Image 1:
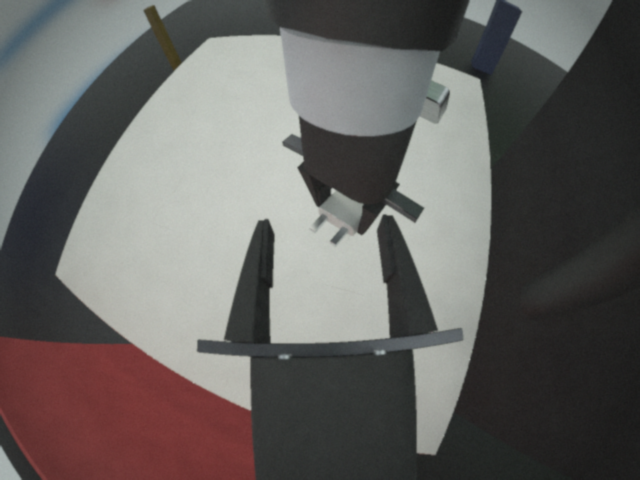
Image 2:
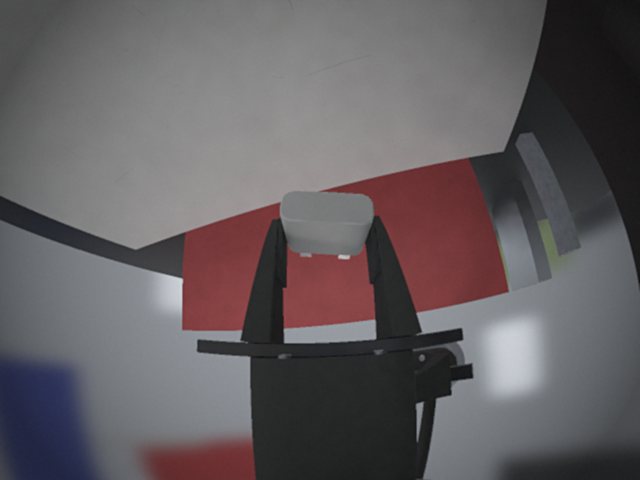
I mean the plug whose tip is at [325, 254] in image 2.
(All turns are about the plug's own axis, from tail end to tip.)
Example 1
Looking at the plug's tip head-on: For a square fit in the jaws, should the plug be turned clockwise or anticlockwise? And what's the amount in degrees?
5.5° clockwise
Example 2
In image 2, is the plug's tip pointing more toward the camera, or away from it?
away
